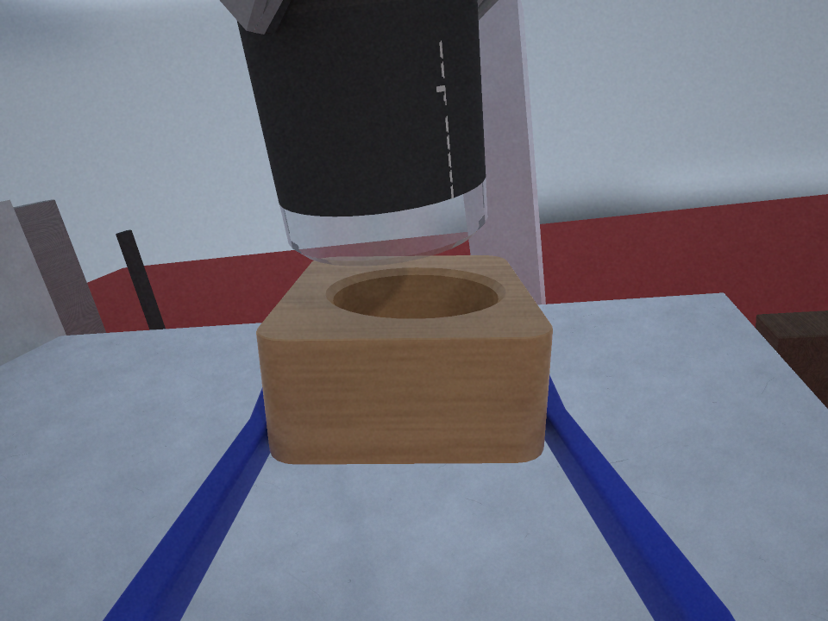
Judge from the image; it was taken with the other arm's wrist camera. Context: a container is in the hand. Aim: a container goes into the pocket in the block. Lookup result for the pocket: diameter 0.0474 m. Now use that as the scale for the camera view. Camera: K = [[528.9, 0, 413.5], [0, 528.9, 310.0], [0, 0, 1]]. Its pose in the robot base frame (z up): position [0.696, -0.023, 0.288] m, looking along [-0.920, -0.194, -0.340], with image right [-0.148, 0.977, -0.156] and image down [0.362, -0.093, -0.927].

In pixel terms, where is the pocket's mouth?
(415, 289)

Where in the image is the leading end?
(388, 230)

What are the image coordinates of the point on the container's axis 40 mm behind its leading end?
(362, 39)

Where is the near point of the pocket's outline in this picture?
(418, 316)

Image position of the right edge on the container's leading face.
(478, 220)

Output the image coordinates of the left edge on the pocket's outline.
(333, 290)

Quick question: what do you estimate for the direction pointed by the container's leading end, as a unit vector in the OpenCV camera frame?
[0.11, 0.88, 0.45]

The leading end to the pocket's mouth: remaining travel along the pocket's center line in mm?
21.1 mm

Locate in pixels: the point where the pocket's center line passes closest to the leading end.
(414, 215)

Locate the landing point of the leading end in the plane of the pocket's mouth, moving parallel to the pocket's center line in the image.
(390, 316)

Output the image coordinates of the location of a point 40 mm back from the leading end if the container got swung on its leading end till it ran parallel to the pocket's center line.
(383, 40)

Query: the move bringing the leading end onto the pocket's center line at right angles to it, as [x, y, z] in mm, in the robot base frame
[-24.3, 2.3, -1.5]

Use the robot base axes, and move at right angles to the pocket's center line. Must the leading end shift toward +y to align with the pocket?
Yes

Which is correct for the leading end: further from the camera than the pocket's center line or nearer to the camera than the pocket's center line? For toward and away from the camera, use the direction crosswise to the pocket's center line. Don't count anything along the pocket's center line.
Nearer

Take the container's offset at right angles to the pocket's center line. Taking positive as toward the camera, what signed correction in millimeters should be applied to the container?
-23.6 mm

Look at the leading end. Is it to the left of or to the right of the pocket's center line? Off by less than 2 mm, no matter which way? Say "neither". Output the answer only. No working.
Left

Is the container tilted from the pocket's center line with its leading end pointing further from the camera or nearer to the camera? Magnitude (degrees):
Further, 8 deg

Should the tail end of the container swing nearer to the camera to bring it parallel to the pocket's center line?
No

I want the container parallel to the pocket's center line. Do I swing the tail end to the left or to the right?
Right

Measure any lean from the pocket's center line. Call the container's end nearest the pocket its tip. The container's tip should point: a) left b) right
a

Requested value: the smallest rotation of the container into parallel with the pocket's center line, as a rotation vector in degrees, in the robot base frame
[-4, -9, 1]
